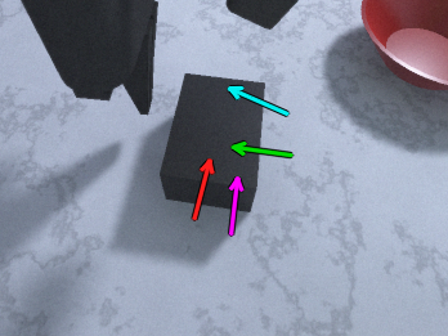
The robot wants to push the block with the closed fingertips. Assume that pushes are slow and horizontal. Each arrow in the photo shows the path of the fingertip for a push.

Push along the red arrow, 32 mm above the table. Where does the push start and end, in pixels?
From [194, 218] to [209, 161]

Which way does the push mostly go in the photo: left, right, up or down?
up

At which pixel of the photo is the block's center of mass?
[216, 140]

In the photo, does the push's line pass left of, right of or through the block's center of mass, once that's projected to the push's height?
Through it

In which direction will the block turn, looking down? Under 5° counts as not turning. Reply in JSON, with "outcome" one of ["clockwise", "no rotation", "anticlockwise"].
{"outcome": "no rotation"}
